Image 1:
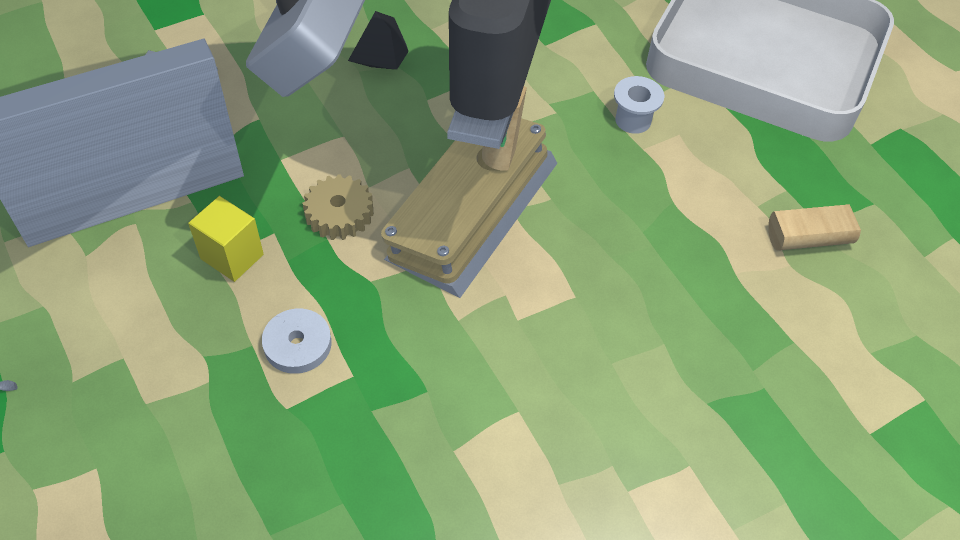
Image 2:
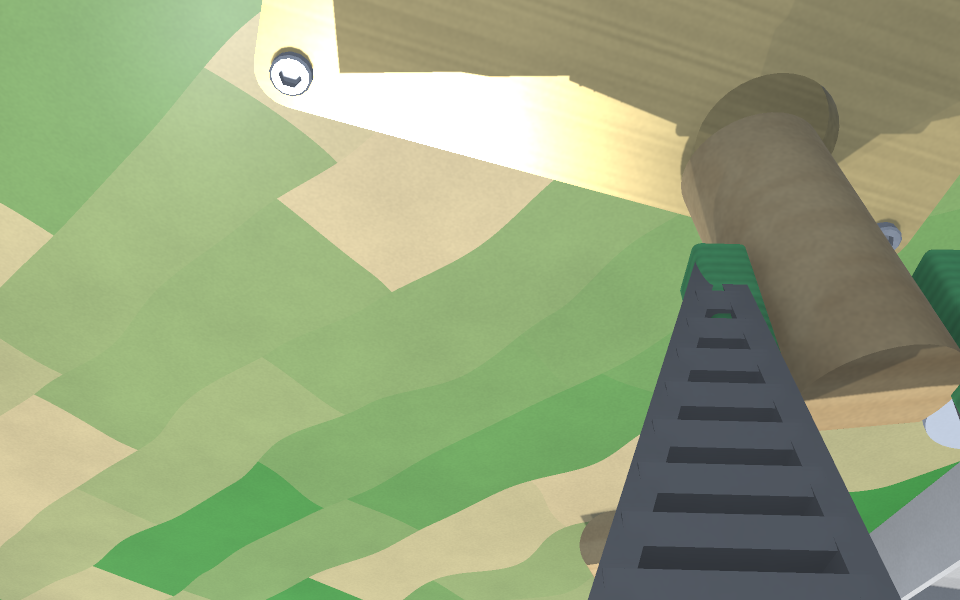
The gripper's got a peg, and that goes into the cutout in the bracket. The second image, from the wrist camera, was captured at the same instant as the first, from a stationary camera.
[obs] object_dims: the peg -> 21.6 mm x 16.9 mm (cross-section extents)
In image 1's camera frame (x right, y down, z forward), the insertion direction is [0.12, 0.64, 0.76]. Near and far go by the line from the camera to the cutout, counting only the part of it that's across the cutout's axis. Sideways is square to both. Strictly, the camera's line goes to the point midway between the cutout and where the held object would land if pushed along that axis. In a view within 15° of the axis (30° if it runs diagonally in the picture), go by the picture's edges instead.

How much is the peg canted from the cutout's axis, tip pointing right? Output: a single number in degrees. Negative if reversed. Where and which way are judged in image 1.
-13

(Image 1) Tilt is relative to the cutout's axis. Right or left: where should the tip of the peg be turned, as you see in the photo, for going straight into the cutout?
right

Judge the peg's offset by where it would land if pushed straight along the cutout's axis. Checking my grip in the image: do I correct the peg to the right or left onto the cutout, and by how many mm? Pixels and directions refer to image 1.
Left, 3 mm

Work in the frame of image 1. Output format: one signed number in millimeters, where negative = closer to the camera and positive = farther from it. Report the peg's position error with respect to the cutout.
-4

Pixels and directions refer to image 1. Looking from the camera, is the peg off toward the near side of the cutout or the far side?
Near side

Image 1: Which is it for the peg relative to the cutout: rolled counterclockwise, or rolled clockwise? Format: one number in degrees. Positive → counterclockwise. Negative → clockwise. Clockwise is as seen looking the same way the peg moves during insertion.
16
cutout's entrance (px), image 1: x=496, y=156
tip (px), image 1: x=501, y=157
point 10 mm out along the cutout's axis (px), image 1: x=494, y=143
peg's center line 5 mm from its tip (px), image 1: x=502, y=150
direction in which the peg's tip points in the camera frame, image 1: [-0.11, 0.67, 0.74]
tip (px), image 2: x=749, y=170
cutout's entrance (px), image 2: x=766, y=142
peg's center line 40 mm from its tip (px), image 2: x=862, y=379
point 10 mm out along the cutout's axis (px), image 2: x=788, y=172
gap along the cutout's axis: 0.002 m
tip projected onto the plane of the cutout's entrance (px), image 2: x=745, y=163
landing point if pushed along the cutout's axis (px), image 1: x=501, y=160
